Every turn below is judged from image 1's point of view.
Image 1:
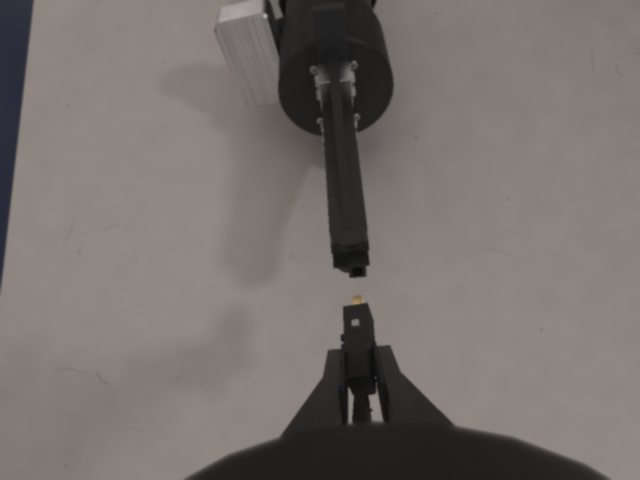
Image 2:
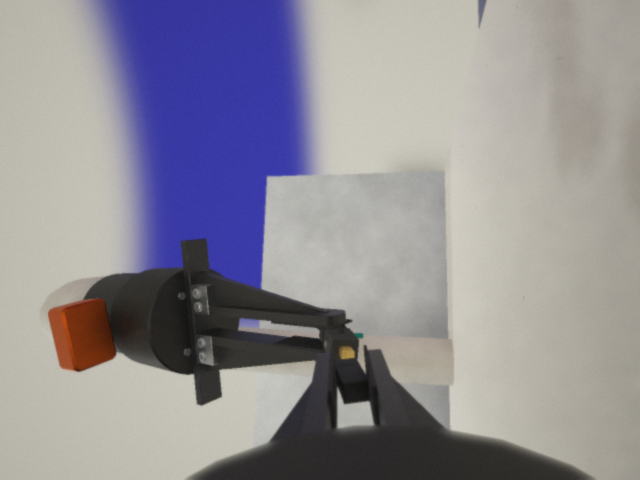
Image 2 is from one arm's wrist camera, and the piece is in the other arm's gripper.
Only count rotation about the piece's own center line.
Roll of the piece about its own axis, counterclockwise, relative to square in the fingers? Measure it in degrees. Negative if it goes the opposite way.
10
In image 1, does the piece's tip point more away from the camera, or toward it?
away
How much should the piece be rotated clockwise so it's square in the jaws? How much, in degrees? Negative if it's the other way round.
10
